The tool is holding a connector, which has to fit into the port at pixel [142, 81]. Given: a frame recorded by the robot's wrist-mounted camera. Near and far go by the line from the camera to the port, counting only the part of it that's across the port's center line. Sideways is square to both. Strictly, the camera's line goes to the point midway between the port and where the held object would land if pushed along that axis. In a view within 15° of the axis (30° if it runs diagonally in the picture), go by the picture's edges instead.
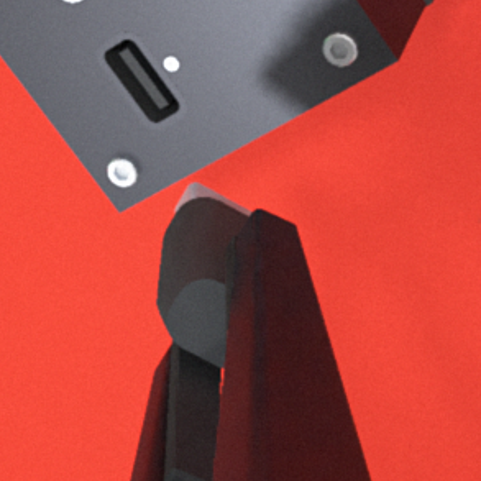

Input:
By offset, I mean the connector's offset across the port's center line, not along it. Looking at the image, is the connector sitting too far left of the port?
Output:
No

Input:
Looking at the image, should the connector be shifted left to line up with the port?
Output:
Yes

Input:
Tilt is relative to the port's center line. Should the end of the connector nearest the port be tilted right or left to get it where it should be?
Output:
right

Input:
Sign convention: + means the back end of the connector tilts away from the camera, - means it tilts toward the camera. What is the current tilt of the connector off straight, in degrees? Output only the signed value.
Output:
-19

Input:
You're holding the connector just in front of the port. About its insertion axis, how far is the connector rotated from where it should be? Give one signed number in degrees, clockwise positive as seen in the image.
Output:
-25°

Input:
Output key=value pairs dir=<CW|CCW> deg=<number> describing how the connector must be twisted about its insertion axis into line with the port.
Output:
dir=CW deg=25
